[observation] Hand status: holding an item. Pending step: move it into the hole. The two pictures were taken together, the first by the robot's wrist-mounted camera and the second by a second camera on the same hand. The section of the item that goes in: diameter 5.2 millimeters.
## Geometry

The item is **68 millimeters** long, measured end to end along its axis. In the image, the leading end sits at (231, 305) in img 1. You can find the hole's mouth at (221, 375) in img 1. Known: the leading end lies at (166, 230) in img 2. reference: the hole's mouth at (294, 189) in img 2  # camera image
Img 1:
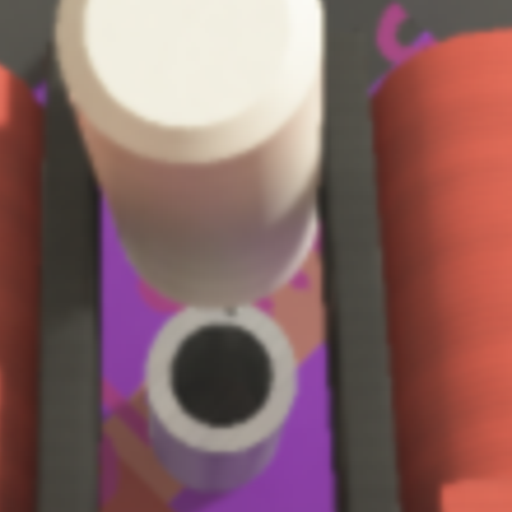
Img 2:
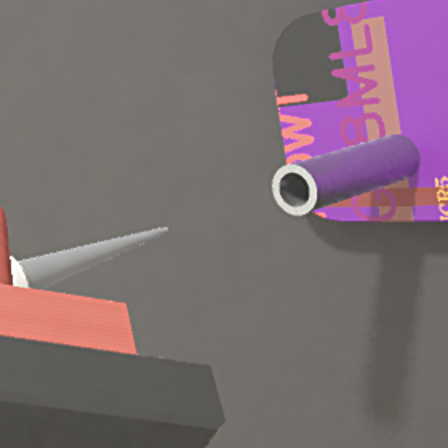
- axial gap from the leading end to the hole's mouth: 32.4 mm
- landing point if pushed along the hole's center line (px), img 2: (293, 189)
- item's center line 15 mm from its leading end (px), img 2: (94, 254)
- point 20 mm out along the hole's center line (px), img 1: (227, 336)

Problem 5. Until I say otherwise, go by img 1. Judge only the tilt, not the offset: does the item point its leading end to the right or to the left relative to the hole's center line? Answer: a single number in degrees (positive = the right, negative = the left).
+2
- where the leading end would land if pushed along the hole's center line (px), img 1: (221, 373)
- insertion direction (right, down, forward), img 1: [-0.02, 0.29, 0.96]
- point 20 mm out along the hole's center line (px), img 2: (218, 213)
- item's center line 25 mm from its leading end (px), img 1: (219, 230)
